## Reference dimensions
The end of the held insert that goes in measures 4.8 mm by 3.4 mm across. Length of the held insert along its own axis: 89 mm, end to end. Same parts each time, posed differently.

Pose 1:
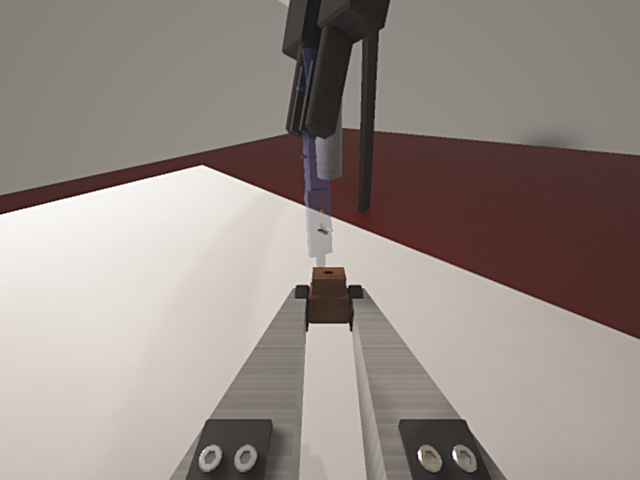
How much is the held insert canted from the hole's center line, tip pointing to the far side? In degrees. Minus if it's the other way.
5
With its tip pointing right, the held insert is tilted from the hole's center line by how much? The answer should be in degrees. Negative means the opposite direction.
2
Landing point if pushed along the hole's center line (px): x=320, y=273

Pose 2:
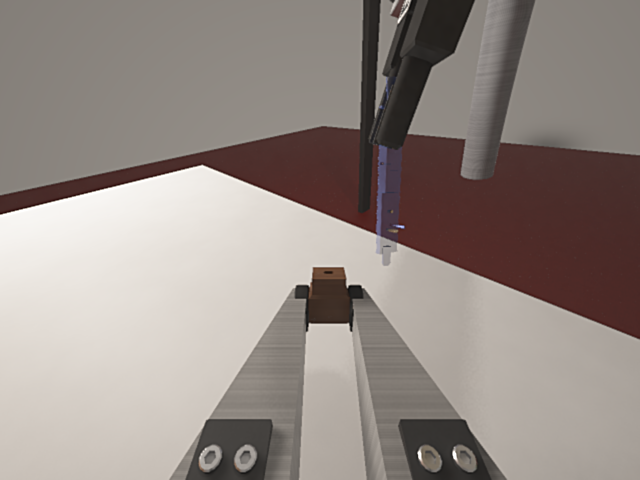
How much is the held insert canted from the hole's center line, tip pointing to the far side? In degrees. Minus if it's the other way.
-2
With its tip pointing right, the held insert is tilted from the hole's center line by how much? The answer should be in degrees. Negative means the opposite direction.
1
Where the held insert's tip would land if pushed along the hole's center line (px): x=385, y=265

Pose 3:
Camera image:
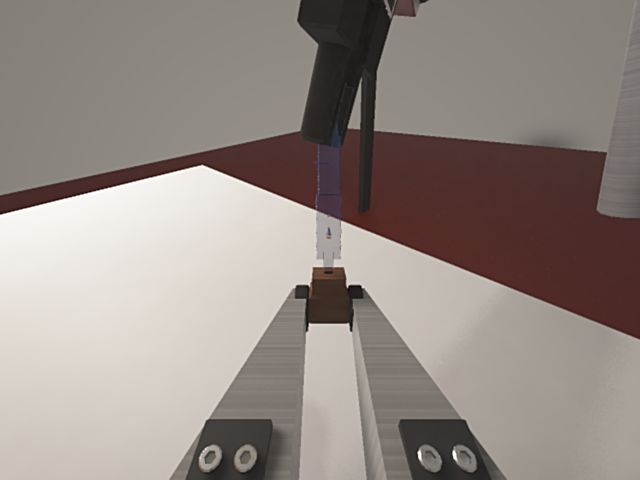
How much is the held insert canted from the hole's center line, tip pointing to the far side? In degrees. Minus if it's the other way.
0
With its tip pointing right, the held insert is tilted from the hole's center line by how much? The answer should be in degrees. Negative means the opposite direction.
0
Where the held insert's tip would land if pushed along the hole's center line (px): x=328, y=272

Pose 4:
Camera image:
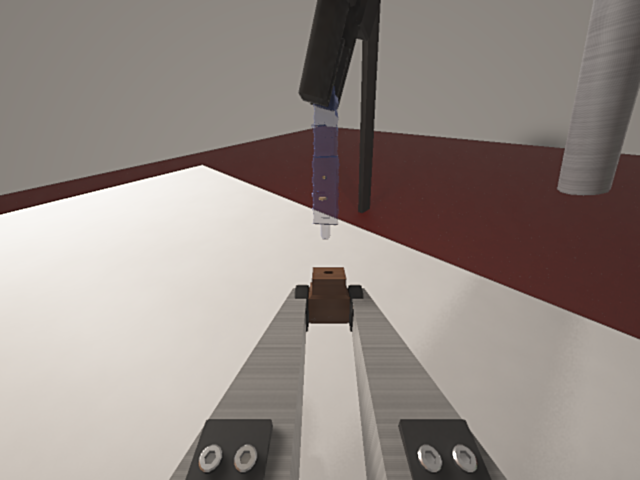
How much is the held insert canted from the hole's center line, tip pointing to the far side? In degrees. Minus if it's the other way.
-4
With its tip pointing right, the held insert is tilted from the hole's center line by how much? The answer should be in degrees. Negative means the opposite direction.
0
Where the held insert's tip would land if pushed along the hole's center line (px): x=325, y=271

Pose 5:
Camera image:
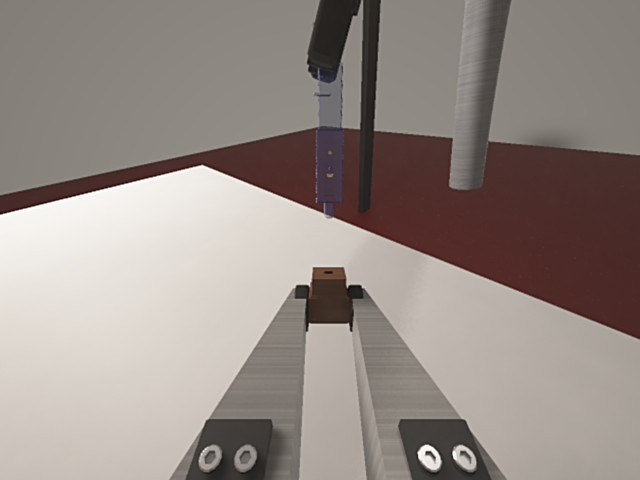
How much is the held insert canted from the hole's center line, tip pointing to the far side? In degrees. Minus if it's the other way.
0
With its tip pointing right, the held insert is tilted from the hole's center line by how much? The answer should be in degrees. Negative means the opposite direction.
0
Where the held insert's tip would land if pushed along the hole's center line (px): x=328, y=272

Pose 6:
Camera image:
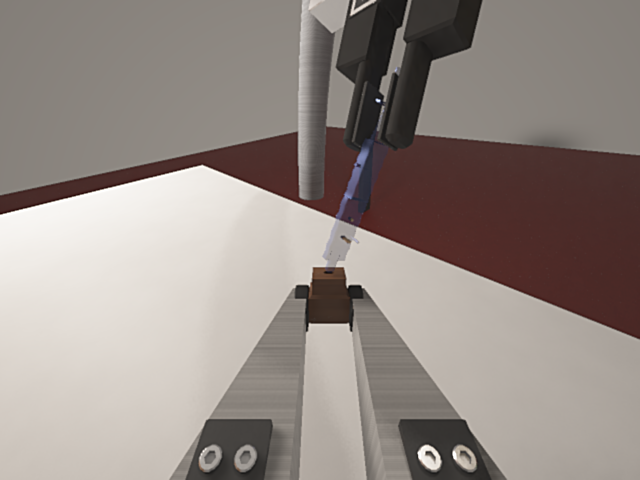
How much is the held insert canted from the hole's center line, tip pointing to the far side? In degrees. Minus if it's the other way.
5
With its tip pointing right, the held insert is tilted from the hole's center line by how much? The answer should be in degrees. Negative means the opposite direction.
-18
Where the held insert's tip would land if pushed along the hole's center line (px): x=328, y=272

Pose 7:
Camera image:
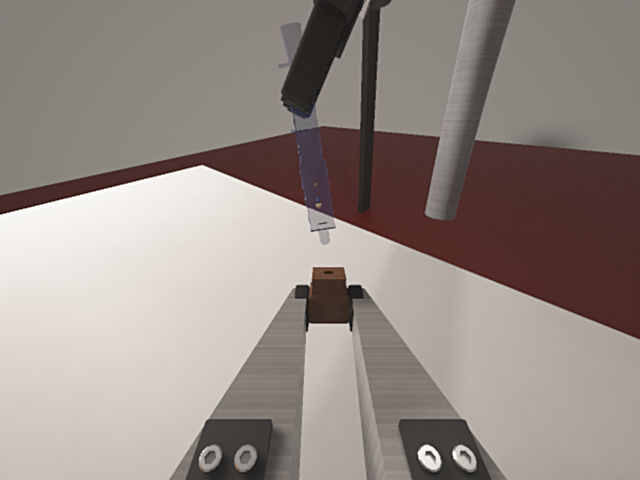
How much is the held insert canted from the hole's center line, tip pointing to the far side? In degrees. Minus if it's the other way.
1
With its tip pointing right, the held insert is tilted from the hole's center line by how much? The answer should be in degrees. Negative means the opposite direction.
9
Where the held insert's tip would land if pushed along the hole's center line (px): x=325, y=272

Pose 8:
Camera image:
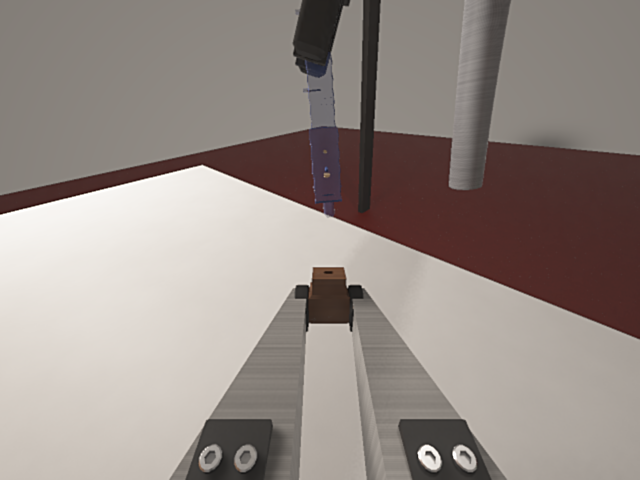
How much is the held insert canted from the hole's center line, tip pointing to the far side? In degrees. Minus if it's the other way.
6
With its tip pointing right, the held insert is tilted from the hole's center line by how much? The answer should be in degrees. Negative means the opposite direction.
4
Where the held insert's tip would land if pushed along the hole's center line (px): x=329, y=273
